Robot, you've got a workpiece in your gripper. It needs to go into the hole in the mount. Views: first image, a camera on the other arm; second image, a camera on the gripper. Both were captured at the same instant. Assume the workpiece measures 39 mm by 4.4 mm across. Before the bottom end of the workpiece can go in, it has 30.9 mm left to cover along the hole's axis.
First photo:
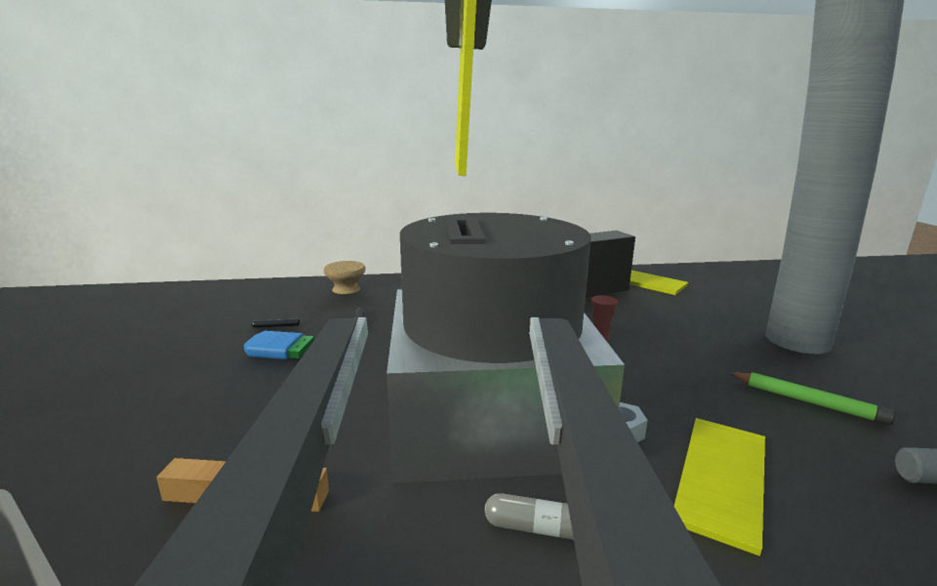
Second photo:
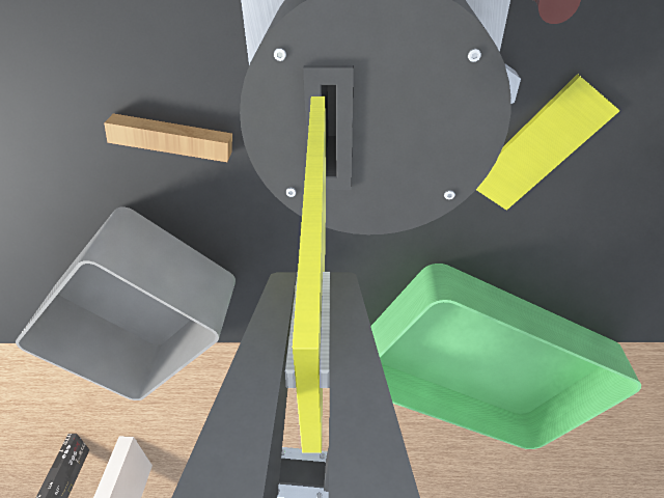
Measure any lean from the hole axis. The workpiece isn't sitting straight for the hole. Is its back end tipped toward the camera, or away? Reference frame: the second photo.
Away
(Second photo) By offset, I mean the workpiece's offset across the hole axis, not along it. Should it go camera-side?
No.
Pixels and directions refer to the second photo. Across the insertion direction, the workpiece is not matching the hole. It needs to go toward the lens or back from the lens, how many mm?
Back from the lens, 9.0 mm.
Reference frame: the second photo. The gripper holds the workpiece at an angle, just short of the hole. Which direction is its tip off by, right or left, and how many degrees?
Left, 3 degrees
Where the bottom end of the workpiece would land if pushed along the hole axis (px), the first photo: x=460, y=223
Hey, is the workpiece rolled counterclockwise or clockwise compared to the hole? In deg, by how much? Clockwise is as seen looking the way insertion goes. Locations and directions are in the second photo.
Clockwise, 1 degree
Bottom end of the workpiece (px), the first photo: x=460, y=170
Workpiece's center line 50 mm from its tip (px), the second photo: x=315, y=247
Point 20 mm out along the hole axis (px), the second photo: x=326, y=158
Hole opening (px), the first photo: x=464, y=227
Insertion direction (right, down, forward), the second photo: [0.05, -0.64, 0.76]
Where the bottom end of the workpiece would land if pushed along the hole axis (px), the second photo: x=324, y=112
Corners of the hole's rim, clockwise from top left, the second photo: x=321, y=85, x=335, y=85, x=336, y=176, x=323, y=176
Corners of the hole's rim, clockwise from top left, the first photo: x=456, y=219, x=466, y=219, x=472, y=235, x=461, y=235
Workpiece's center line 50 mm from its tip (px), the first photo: x=465, y=74
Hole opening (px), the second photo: x=329, y=134
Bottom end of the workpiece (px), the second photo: x=319, y=150
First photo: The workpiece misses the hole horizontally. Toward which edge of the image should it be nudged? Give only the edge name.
right
